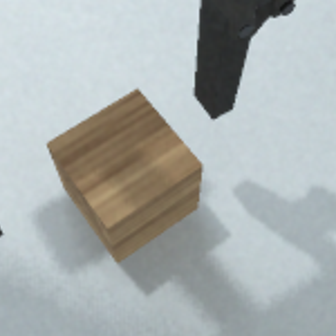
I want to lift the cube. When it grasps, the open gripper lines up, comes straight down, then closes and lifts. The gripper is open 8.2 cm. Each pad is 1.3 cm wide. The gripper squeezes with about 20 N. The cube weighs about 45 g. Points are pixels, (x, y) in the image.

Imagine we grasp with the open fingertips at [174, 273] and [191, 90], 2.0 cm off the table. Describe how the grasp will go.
It slips out as the fingers close.
